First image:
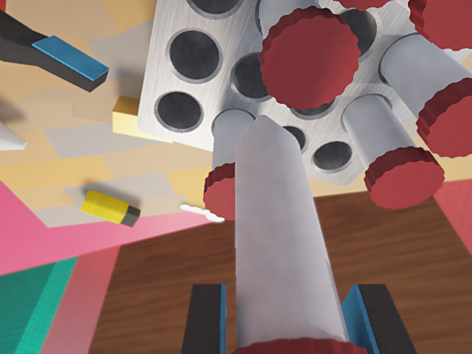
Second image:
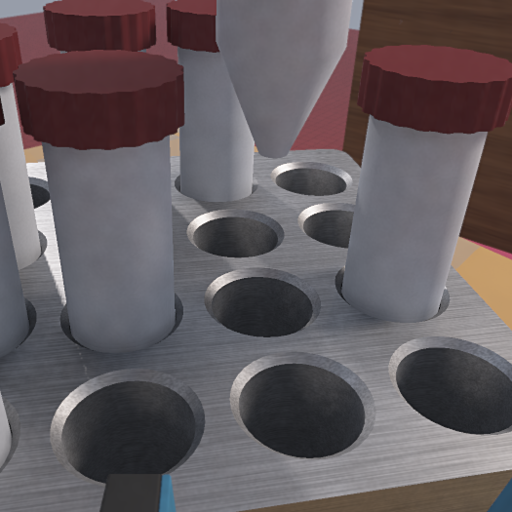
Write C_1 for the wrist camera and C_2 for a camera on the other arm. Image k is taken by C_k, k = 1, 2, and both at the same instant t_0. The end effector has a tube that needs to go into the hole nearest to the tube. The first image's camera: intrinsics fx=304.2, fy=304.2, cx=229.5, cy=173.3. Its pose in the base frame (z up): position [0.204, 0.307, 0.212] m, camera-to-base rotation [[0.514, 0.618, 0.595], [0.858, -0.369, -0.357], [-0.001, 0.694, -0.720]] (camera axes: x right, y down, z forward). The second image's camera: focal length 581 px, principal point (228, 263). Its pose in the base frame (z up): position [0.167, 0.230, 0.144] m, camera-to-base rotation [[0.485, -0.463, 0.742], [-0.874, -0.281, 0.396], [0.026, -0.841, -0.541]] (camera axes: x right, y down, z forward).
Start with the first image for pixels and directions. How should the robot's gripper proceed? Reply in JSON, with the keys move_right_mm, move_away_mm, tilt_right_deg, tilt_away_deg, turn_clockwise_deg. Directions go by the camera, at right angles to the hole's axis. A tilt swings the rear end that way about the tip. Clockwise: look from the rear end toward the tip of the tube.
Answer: {"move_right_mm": 0.0, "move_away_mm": 0.0, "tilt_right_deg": 0, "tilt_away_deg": 0, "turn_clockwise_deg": 0}
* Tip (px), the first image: (262, 120)
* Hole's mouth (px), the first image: (257, 79)
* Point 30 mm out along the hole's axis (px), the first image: (260, 108)
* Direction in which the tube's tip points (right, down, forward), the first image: [0.00, -0.69, 0.72]
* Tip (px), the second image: (273, 152)
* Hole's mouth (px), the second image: (262, 299)
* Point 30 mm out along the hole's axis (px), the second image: (269, 195)
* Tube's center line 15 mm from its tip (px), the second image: (277, 84)
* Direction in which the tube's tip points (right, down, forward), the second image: [-0.03, 0.84, 0.54]
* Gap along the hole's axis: 40.6 mm
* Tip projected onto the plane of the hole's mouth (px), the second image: (262, 299)
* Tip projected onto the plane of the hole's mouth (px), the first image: (257, 79)
